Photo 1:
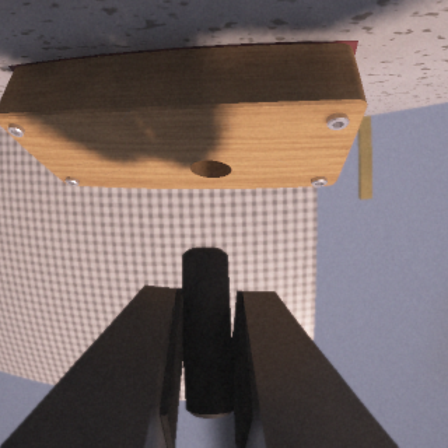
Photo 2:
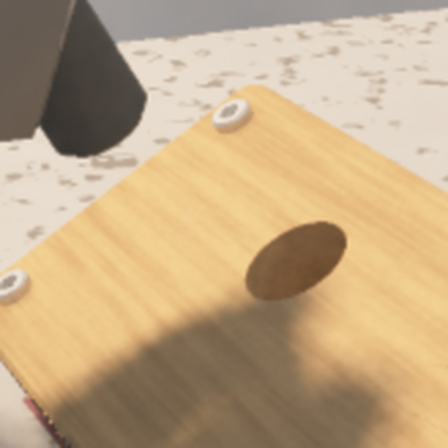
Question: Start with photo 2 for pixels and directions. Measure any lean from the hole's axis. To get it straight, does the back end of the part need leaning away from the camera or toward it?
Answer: Toward the camera
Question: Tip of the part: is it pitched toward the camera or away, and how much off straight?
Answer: Toward, 4°
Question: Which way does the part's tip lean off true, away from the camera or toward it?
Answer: Toward
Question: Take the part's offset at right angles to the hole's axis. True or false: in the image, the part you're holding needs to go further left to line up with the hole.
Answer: False
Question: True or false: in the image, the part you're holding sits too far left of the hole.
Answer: True
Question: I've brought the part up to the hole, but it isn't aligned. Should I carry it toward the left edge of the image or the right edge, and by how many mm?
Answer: The right edge, 7.8 mm
